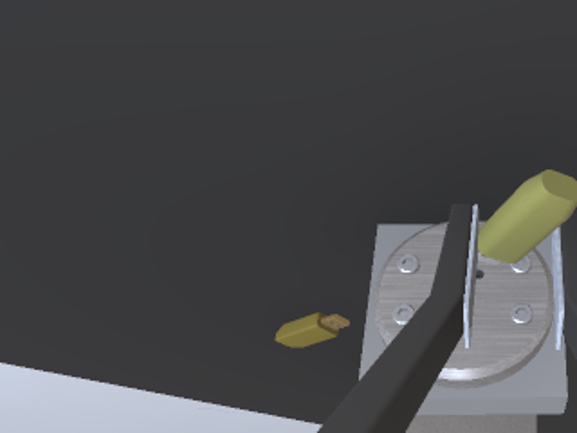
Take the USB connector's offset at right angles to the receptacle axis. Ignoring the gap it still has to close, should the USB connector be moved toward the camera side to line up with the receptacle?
No
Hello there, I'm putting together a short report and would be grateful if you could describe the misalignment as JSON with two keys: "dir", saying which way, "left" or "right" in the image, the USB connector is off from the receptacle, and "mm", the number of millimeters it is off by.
{"dir": "right", "mm": 5}
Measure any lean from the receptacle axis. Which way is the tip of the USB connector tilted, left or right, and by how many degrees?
Left, 28 degrees
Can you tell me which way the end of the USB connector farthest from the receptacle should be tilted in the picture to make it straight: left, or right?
Left
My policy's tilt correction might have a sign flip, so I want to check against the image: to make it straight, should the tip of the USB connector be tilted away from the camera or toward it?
The tip should be tilted toward the camera.
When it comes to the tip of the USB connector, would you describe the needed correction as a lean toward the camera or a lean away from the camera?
Toward
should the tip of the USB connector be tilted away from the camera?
no
